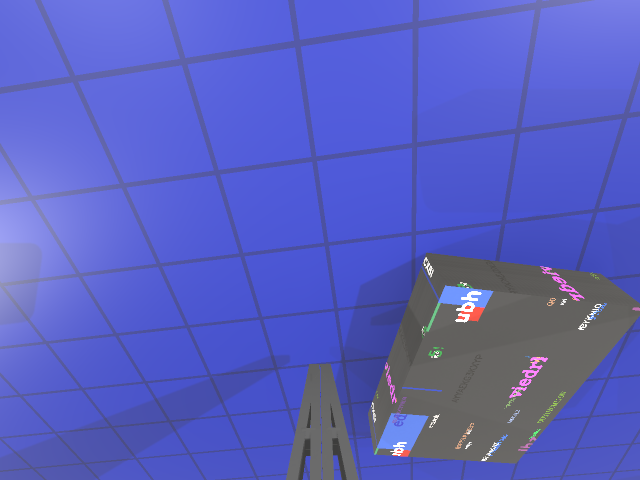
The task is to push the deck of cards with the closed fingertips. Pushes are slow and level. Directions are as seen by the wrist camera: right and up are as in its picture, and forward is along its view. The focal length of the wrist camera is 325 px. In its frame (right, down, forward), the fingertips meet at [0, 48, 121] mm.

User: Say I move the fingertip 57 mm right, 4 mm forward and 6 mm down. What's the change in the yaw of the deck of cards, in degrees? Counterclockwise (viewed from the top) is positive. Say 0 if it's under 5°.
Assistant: 0
